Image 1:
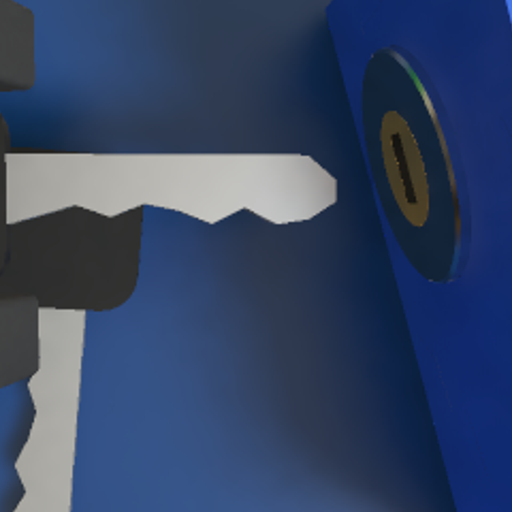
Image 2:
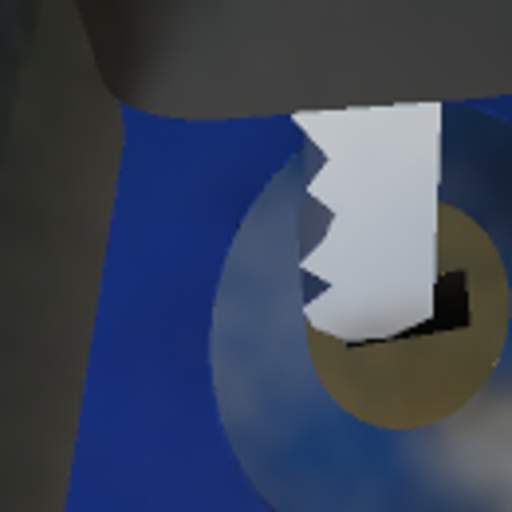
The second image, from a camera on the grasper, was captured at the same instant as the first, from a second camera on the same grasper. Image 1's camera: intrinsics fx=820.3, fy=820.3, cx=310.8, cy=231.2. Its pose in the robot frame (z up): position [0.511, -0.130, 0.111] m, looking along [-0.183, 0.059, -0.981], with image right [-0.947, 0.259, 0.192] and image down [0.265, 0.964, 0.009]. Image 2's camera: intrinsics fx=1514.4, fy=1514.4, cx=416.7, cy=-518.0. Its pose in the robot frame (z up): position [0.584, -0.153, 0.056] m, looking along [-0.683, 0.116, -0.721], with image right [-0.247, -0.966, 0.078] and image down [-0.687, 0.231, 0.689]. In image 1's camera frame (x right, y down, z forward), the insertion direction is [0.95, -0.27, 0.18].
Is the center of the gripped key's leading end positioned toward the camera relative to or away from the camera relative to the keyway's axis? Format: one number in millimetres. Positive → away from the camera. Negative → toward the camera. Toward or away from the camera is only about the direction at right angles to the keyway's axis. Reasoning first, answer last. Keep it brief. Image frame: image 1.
Image 1: tip at [333, 191], keyway at [403, 169]
Image 2: tip at [366, 313], keyway at [406, 308]
Let g be the gap along the axis, d the offset away from image 1's camera, and s the offset downward in image 1
s ≈ 0.3 mm
In image 1 it looks 7.9 mm out along the axis: 0.95 g + 0.31 d = 7.9
In image 2 it looks 1.4 mm out along the axis: 0.37 g + 0.76 d + 0.53 s = 1.4
Solving: g = 9.3 mm, d = -2.9 mm
Answer: -2.9
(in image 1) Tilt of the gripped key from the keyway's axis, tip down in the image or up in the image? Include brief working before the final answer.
Tip at [333, 191]
30 mm back along its center line: [40, 192]
If it were straight, that would be at [51, 267]
The difference has a component of 75.5 px up in the image
At about 10.03 px/mm, that's 75.5 / 10.03 = 7.5 mm
Its back end leans asin(7.5 / 30) = 14° that way, so its tip points down in the image
Answer: Down
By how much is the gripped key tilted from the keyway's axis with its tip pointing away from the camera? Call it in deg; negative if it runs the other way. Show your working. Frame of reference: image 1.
If it were straight, the gripped key would be seen about 77° from end-on
It's seen about 76° from end-on
Its back end leans 77 - 76 = 1° toward the camera, so its tip points away from the camera
Answer: +1
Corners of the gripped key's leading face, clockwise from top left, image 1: [330, 181], [336, 180], [336, 201], [330, 202]
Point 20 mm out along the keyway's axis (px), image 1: [232, 215]
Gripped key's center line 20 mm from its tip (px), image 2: [359, 181]
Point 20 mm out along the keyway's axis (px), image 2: [315, 193]
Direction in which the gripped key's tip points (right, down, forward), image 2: [-0.01, 0.71, 0.70]
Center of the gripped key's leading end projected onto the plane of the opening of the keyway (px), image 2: [406, 359]
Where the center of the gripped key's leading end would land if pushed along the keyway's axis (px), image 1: [412, 169]
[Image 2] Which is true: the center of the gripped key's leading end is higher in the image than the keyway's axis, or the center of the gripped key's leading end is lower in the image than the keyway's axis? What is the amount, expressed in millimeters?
Lower, 2.9 mm
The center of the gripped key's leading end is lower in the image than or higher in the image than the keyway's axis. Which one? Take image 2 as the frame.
Lower
